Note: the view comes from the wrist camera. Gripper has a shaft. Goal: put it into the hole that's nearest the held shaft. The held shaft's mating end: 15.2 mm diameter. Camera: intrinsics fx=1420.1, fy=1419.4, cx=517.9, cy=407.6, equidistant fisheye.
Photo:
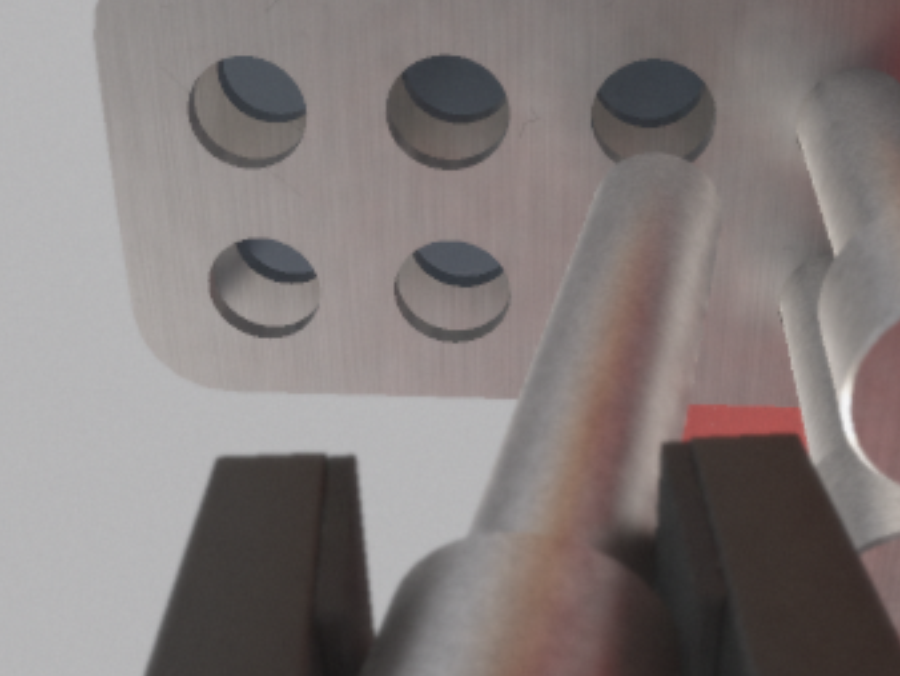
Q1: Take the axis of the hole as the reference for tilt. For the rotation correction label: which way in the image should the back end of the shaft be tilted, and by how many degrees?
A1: Right, 9°

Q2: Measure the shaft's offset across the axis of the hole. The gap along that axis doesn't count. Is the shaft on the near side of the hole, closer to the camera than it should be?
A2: No

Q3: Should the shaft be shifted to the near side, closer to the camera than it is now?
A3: Yes
